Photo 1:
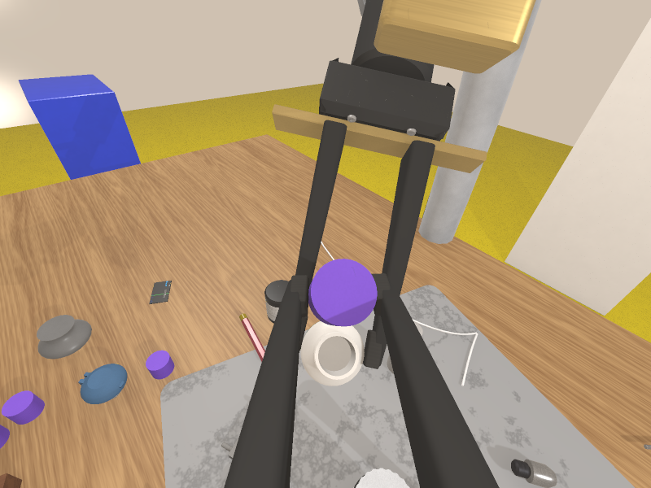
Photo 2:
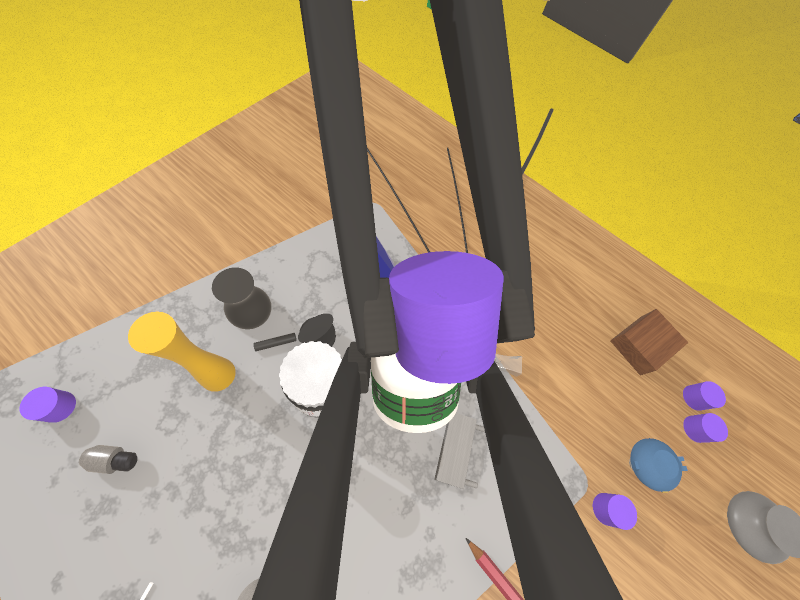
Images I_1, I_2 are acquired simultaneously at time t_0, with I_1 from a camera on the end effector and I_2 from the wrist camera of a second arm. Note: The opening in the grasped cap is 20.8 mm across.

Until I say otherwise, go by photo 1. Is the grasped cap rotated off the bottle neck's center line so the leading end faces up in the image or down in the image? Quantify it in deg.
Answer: 1° up
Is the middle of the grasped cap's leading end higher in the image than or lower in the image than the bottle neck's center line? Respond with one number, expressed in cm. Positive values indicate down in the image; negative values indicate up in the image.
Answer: -2.53
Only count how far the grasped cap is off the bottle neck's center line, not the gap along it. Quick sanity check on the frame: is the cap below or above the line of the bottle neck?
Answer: Above
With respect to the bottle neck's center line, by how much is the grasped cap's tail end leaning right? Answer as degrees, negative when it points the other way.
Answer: +3
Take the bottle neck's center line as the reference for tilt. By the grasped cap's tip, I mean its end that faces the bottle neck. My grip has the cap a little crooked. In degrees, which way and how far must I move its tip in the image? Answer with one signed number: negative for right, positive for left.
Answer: -3°
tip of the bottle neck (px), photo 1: (337, 355)
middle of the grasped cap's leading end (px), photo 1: (336, 296)
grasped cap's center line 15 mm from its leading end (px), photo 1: (341, 293)
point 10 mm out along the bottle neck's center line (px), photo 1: (339, 358)
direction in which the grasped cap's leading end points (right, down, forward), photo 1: [-0.11, 0.26, 0.96]
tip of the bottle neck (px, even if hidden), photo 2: (418, 301)
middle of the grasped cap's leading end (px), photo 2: (444, 348)
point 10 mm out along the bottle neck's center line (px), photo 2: (419, 273)
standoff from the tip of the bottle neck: 0.09 cm
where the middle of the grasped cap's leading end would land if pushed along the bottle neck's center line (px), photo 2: (444, 351)
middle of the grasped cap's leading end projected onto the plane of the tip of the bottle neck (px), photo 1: (335, 296)
